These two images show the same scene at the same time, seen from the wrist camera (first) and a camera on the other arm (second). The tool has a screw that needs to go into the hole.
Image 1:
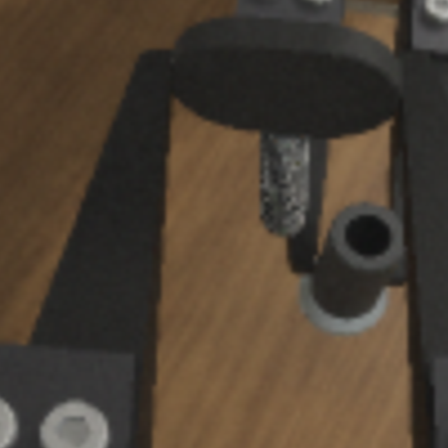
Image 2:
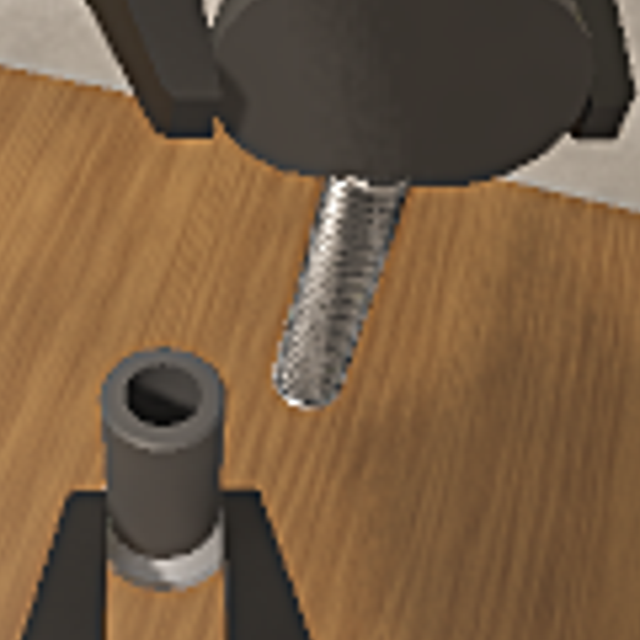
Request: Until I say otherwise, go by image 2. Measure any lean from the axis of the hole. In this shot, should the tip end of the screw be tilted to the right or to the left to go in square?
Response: It should be tilted to the right.
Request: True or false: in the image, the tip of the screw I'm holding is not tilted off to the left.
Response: False
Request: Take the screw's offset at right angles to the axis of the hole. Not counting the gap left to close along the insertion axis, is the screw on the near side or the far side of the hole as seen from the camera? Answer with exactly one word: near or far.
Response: far
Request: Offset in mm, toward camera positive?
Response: -1.1 mm
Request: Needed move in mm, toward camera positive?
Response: 1.1 mm
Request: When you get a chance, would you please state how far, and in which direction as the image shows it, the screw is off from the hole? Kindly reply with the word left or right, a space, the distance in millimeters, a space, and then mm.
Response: right 11.8 mm
